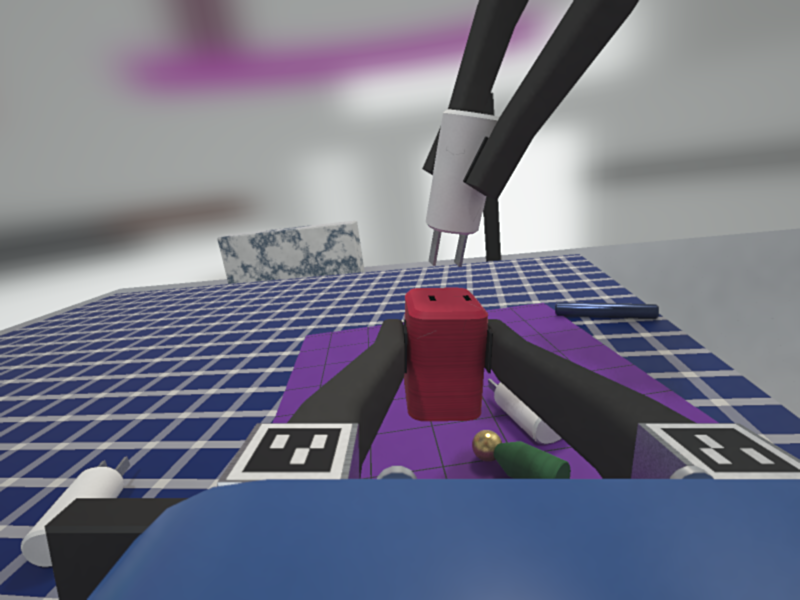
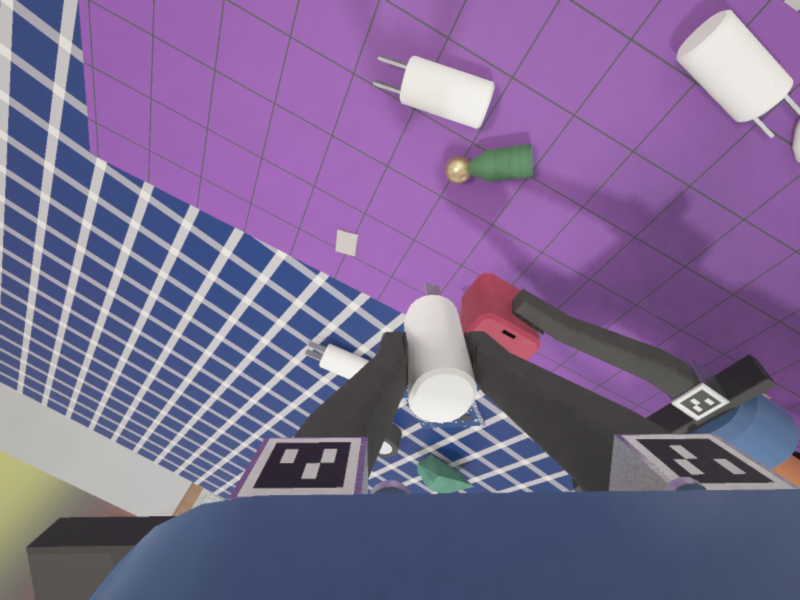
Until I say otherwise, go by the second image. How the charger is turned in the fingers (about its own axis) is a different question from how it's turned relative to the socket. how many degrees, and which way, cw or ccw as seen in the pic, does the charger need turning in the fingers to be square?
16° ccw

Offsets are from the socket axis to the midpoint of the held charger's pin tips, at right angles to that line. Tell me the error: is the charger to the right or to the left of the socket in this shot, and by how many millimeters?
To the left, 34 millimeters

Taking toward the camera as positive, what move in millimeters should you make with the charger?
-27 mm

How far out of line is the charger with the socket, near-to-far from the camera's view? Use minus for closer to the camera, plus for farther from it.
-27 mm

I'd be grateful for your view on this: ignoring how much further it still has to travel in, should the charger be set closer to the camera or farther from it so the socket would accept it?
farther

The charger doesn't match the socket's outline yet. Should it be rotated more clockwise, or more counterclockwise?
It should be rotated more clockwise.

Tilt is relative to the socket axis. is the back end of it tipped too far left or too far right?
right

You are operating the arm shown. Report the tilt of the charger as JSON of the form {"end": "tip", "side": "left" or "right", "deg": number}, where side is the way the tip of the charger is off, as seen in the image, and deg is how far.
{"end": "tip", "side": "left", "deg": 10}

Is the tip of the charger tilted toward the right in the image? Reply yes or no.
no

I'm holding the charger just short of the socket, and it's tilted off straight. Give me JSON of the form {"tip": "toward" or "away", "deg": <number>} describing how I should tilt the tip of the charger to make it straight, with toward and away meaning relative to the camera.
{"tip": "toward", "deg": 2}

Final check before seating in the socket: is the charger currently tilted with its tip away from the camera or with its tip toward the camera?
It is tilted with its tip 2° away from the camera.

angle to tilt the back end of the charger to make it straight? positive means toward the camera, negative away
-2°
